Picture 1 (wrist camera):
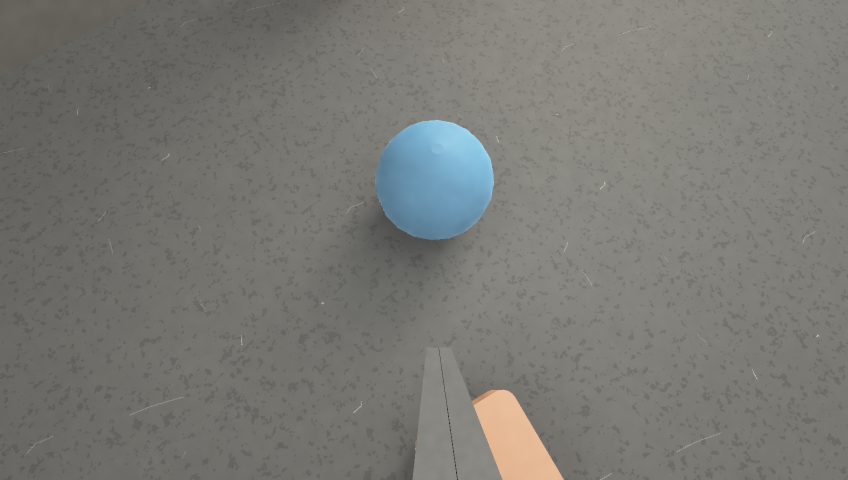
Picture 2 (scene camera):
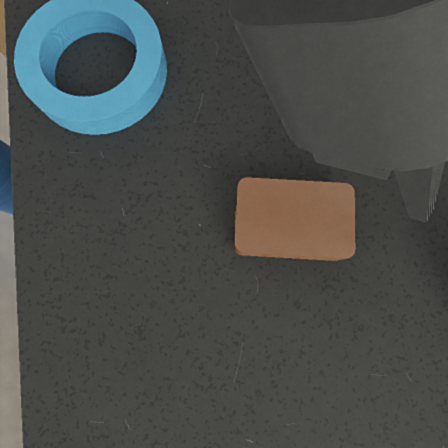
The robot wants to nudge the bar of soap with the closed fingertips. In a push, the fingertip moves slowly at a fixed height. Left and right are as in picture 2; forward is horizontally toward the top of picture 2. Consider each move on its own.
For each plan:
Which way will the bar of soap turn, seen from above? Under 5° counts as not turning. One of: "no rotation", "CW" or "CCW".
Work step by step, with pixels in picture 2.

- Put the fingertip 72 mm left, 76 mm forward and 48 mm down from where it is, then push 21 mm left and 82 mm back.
Center of mass: [291, 220]
Path: [282, 132] to [258, 236]
Looking along the push, its line passes 21 mm right of the center of mass.
Pushing on the right turns it counterclockwise.
Answer: CCW

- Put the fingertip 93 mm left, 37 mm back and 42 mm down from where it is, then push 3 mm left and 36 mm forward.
Center of mass: [291, 220]
Path: [259, 278] to [254, 228]
Looking along the push, its line passes 28 mm left of the center of mass.
Pushing on the left turns it clockwise.
Answer: CW

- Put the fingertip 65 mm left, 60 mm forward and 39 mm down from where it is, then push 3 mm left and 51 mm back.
Center of mass: [291, 220]
Path: [295, 146] to [293, 212]
The line of the push goes through the center of mass.
That leaves almost no lever to turn it.
Answer: no rotation

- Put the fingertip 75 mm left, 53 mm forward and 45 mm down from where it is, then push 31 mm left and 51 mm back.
Center of mass: [291, 220]
Path: [281, 158] to [241, 225]
Looking along the push, its line passes 30 mm right of the center of mass.
Pushing on the right turns it counterclockwise.
Answer: CCW

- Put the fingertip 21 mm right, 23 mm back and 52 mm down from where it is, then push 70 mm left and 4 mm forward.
Center of mass: [291, 220]
Path: [411, 259] to [316, 253]
Looking along the push, its line passes 23 mm left of the center of mass.
Pushing on the left turns it clockwise.
Answer: CW
